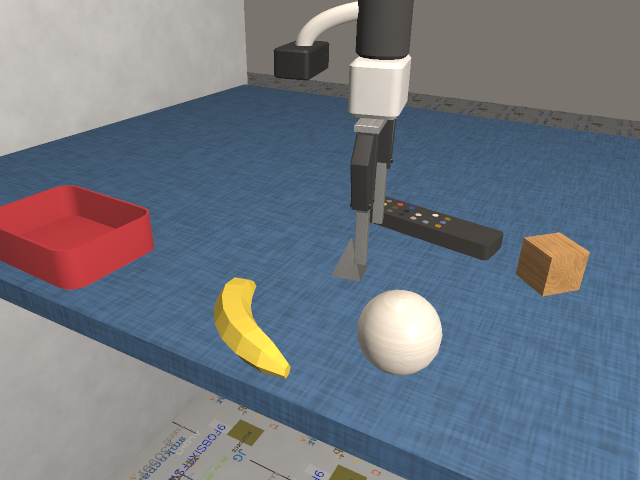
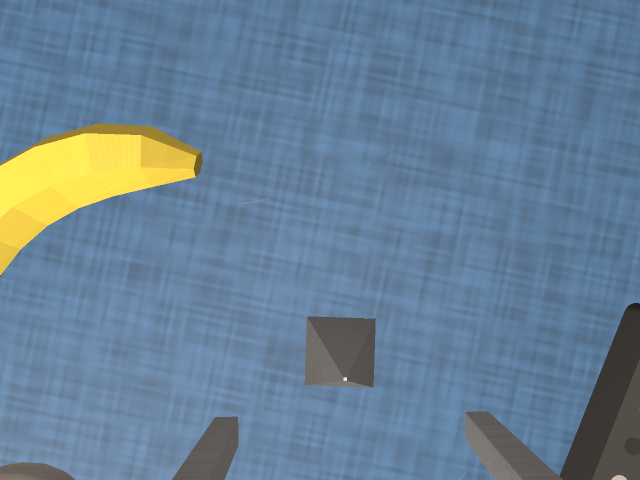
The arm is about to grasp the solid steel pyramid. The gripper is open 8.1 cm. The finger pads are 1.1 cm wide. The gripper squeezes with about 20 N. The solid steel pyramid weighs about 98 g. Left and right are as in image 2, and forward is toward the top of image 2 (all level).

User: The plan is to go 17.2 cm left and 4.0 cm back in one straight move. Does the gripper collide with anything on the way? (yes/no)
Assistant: yes
